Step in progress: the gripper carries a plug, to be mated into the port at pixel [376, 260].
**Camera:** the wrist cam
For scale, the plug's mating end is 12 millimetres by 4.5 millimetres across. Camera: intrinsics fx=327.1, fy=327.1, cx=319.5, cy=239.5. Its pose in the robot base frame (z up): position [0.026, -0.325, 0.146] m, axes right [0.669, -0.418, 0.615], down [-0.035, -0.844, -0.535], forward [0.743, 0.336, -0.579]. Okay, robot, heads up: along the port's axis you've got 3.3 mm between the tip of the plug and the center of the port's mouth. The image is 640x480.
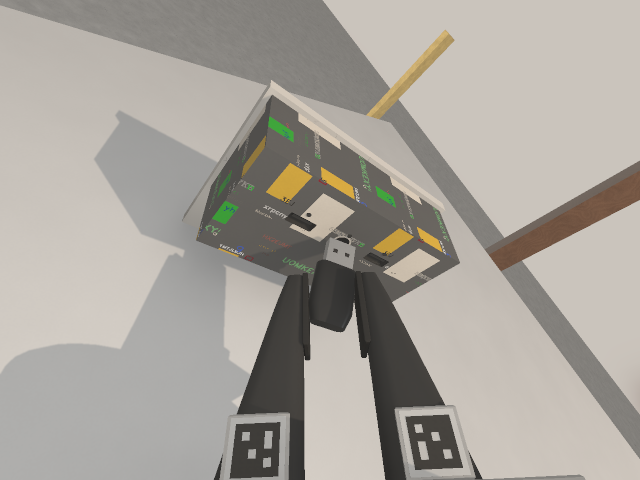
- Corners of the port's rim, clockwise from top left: [362, 258], [370, 252], [389, 262], [381, 267]
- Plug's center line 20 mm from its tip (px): [334, 285]
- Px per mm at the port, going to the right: 2.1

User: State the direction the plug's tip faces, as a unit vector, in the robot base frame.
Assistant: [0.57, 0.80, 0.20]

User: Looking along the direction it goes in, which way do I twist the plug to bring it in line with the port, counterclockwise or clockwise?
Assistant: Twist it 15° clockwise.

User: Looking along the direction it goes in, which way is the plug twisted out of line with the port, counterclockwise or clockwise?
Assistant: It's twisted 15° counterclockwise out of line.

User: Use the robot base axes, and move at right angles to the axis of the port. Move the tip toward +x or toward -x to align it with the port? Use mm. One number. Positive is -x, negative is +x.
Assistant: -20.7

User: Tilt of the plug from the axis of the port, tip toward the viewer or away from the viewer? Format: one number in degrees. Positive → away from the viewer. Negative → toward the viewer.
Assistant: -3

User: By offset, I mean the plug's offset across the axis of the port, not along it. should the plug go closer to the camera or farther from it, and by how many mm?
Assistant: farther from the camera, 19.0 mm

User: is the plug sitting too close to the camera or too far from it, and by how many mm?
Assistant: too close to the camera, 19.0 mm

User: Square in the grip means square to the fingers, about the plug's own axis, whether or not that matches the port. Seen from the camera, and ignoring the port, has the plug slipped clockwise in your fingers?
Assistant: Yes

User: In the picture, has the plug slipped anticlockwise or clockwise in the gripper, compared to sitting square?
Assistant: clockwise

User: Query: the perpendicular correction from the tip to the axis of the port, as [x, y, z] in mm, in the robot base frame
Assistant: [20.7, -11.6, -1.8]

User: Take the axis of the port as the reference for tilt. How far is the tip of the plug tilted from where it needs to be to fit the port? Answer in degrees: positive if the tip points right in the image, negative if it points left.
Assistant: +13°

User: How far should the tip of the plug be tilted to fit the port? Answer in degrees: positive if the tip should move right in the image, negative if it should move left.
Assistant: -13°

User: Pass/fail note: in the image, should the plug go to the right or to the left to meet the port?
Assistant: To the right

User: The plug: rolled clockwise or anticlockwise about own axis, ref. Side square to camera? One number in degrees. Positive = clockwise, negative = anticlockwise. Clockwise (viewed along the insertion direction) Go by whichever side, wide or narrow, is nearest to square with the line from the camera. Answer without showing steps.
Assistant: 20
